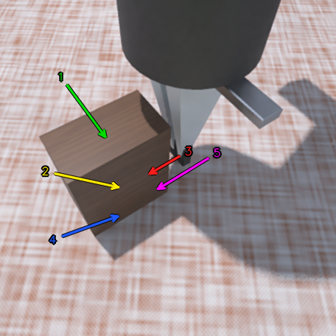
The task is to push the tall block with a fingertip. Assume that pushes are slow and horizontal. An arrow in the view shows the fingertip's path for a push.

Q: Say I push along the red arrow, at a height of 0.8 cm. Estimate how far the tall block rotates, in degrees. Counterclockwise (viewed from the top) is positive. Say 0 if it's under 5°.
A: 0
